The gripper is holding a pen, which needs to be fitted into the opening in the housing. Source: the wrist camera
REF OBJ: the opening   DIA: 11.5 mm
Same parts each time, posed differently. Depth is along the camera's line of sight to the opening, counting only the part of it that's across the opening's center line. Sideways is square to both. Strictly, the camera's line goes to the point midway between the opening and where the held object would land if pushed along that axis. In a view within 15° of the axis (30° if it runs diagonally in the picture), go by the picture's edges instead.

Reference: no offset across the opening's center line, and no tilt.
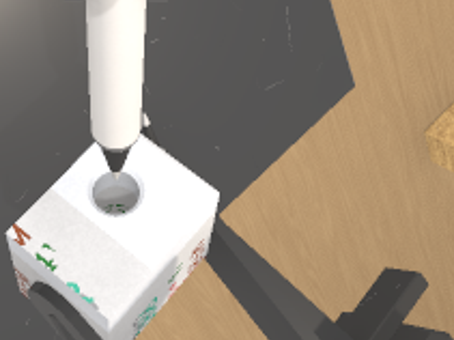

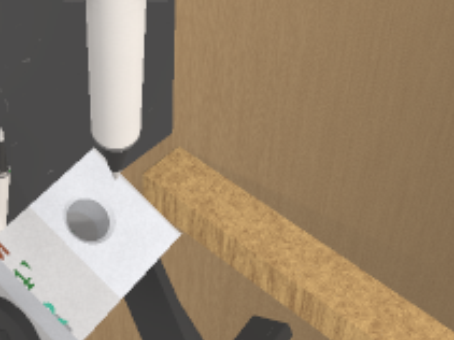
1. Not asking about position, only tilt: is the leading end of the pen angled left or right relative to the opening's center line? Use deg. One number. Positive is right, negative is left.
+16
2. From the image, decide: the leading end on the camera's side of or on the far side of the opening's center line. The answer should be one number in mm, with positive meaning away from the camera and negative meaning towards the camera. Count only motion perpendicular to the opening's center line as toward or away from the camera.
+1.0
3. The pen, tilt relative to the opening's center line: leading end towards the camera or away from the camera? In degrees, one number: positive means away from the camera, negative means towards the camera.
+13

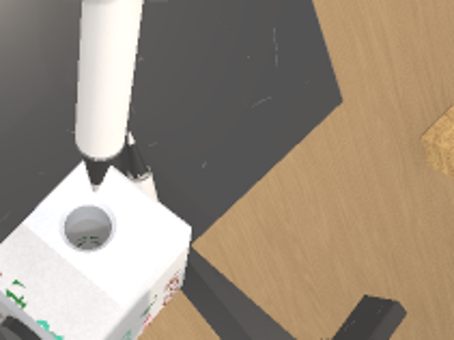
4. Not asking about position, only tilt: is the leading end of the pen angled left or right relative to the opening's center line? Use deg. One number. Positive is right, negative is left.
-4
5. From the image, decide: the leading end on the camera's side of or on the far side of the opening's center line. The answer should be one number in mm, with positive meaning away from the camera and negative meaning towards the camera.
+3.7
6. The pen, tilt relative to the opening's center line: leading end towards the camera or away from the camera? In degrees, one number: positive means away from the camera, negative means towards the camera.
-3

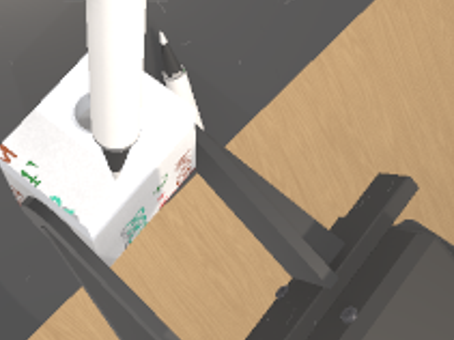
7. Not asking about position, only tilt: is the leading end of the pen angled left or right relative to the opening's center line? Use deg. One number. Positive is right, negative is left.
-6
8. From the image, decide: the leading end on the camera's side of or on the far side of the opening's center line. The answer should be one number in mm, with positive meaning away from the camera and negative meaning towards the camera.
-23.0
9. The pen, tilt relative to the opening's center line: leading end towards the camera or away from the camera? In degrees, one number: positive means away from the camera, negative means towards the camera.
-4

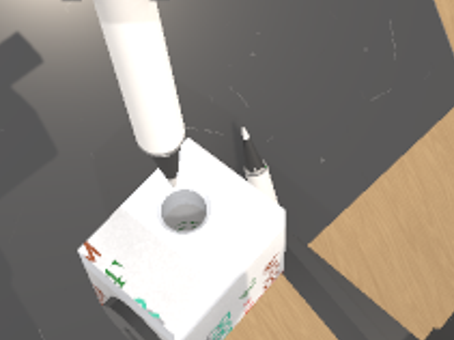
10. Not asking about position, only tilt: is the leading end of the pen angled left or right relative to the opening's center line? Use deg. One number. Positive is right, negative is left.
+2
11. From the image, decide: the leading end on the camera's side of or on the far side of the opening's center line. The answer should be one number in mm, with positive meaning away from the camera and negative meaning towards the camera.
-1.6
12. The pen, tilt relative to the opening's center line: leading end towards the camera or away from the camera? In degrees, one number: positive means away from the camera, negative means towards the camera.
-2

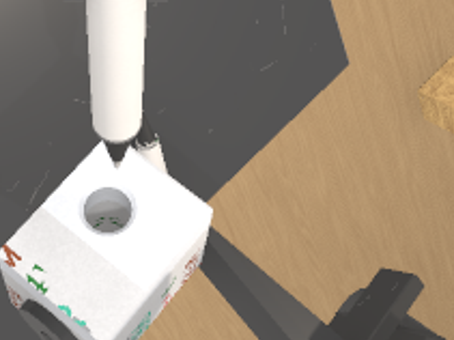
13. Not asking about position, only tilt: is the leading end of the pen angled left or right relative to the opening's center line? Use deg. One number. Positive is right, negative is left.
0
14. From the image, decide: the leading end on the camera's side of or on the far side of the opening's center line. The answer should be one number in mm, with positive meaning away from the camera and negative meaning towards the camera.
+8.5
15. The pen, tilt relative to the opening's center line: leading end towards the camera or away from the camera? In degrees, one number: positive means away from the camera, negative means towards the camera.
-1

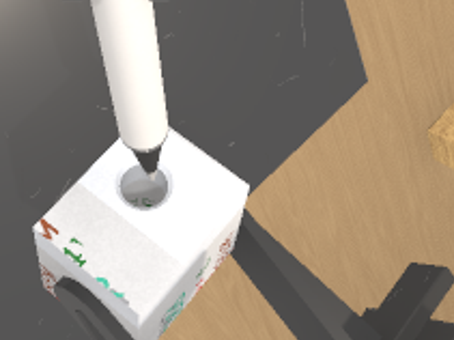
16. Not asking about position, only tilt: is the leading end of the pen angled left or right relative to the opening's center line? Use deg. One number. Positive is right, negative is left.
+6
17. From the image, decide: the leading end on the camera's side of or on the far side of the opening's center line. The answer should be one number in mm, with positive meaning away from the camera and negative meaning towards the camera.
+0.1
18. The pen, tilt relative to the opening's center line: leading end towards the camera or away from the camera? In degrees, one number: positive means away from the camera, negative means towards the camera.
0

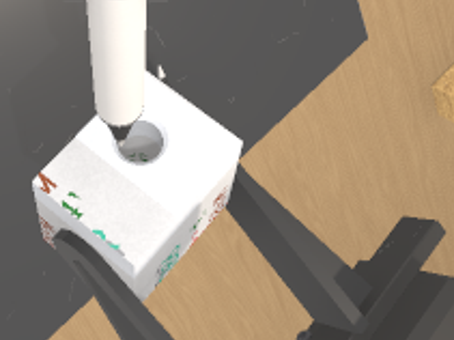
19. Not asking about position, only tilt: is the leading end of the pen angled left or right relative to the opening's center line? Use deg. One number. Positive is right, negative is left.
0
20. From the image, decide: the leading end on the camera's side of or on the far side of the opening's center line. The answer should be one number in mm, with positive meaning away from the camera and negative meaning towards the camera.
-2.7
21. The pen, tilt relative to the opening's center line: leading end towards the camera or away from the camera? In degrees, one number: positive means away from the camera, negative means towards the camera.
+4
